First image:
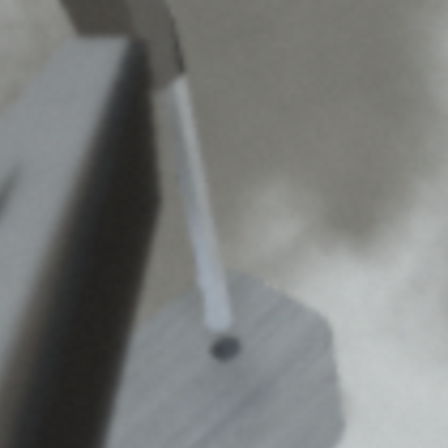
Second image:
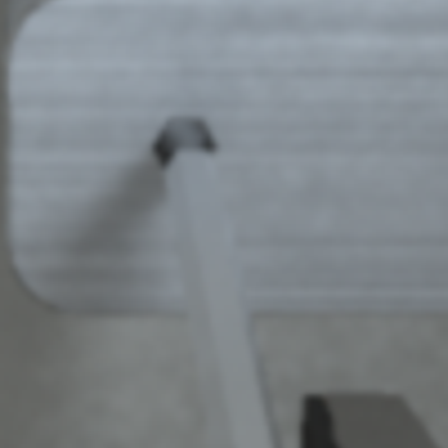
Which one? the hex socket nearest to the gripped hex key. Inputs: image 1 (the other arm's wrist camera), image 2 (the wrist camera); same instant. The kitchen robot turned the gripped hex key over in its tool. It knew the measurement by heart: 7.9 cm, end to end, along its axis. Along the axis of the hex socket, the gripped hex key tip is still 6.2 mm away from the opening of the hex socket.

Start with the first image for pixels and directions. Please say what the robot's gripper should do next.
It's lined up and straight, so slide it straight in.
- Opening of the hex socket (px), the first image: (225, 348)
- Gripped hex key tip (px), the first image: (220, 323)
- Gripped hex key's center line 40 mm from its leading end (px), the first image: (182, 139)
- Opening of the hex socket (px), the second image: (184, 147)
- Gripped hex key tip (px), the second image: (190, 170)
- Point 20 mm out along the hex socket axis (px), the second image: (200, 231)
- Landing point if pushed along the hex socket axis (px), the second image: (186, 146)
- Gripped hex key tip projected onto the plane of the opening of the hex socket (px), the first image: (225, 349)
